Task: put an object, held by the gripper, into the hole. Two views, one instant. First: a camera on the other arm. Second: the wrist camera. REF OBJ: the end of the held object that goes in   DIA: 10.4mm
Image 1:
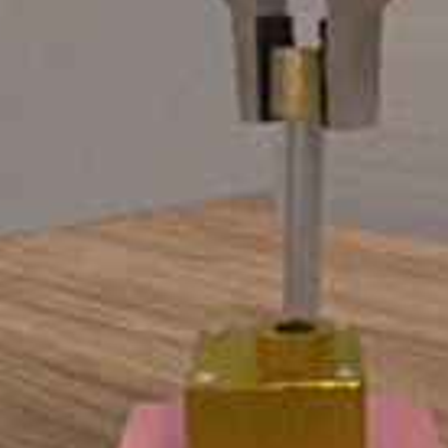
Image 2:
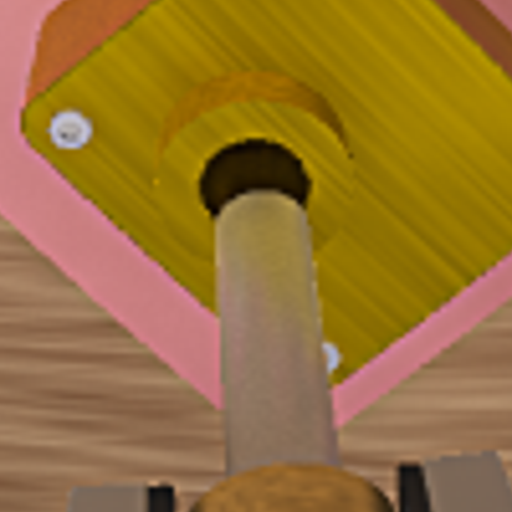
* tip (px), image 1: (301, 311)
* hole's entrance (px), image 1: (295, 327)
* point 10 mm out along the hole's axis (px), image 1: (294, 291)
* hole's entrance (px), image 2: (254, 188)
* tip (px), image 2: (261, 230)
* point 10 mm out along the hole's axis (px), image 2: (257, 229)
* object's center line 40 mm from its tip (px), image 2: (281, 449)
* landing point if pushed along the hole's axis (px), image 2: (260, 216)
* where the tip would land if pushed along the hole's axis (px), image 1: (302, 324)

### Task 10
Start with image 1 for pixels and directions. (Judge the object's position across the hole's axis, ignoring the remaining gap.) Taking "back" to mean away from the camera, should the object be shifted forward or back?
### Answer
forward

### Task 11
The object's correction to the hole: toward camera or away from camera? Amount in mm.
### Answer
Toward camera, 3 mm.

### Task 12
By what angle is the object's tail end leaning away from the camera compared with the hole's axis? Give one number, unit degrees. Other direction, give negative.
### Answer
3

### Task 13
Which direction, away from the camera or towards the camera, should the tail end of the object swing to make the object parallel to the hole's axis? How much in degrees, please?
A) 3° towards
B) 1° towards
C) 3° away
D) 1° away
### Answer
A

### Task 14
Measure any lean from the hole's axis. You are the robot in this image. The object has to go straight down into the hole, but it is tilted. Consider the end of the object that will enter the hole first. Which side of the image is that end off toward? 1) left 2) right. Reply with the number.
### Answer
1

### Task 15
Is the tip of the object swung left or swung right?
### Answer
It's swung left.

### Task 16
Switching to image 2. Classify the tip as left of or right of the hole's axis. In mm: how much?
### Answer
0 mm
